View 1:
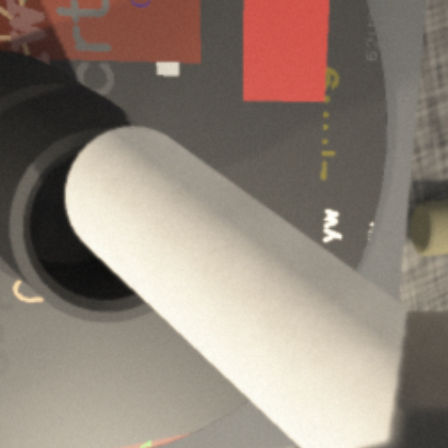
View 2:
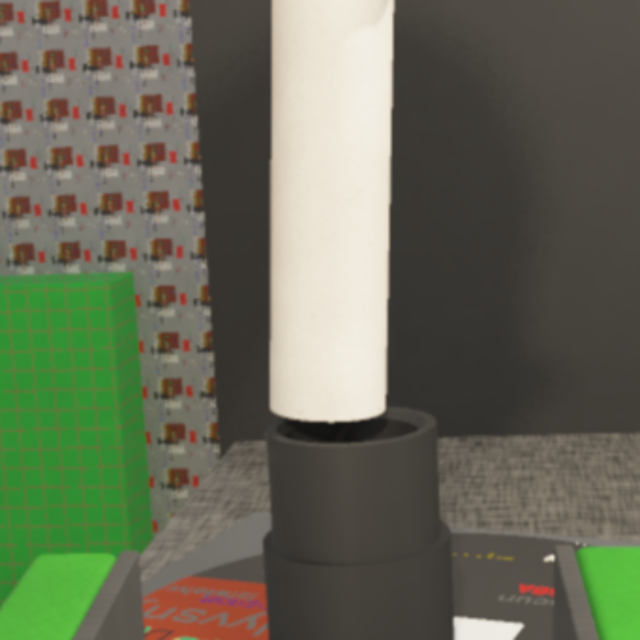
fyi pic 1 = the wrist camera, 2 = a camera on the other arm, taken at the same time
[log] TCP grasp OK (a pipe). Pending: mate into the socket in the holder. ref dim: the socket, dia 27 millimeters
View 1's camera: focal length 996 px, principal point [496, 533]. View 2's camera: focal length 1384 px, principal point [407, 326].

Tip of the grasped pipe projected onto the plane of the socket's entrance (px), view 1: [127, 191]
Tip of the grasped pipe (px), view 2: [327, 407]
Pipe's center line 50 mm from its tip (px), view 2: [330, 162]
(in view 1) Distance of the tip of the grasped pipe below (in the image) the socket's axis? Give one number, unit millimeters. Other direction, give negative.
-5.8
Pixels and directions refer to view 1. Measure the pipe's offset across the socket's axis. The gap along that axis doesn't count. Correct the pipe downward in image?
Yes
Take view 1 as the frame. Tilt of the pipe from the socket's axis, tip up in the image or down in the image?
Up
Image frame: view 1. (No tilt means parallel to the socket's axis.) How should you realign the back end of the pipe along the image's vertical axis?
Tilt it up
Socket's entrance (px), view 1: [112, 230]
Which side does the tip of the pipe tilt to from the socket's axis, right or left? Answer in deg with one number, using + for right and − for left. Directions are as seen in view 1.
0
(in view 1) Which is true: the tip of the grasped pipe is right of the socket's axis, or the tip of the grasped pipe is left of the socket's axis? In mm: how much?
Right, 4.2 mm
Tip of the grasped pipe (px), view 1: [134, 196]
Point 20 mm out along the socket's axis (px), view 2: [346, 327]
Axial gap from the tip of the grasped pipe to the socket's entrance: 2.7 mm
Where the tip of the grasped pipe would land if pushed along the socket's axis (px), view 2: [328, 420]
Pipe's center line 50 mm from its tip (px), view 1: [282, 318]
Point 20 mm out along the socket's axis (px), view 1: [161, 268]
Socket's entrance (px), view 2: [351, 425]
